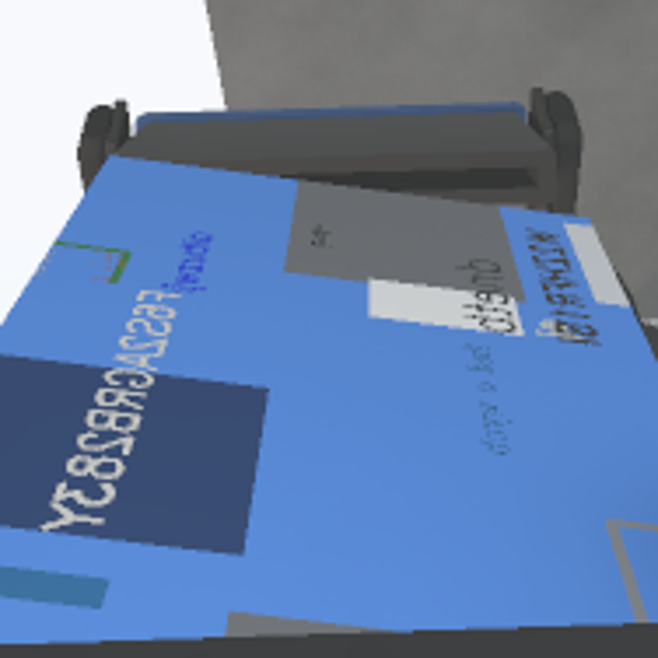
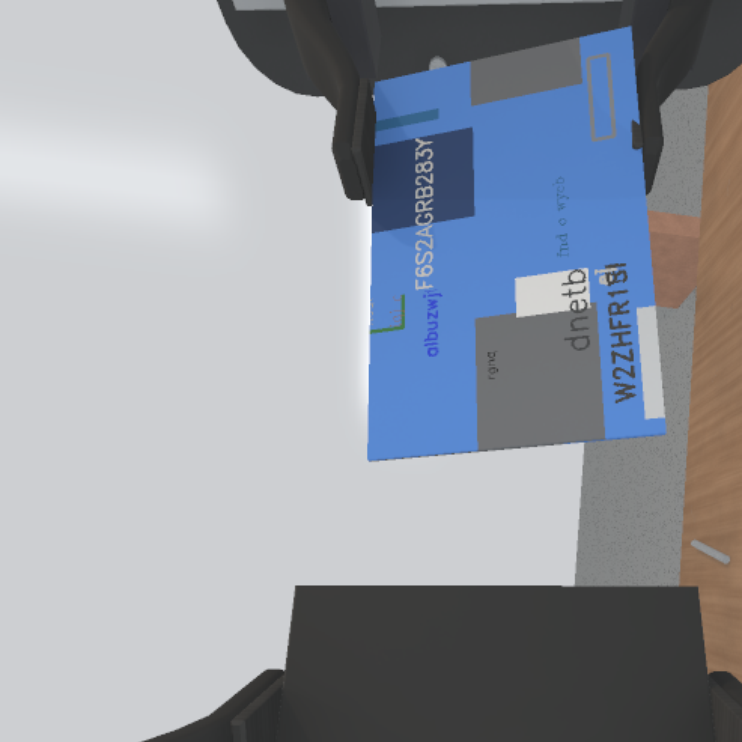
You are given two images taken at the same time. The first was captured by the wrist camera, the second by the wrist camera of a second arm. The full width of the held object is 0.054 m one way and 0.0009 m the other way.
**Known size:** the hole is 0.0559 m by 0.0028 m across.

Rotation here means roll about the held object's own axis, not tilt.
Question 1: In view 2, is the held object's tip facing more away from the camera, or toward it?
Toward
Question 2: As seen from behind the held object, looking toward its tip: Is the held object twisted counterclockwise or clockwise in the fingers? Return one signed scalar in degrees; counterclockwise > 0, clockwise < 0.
-9
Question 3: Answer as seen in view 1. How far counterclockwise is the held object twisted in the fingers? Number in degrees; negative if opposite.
-9
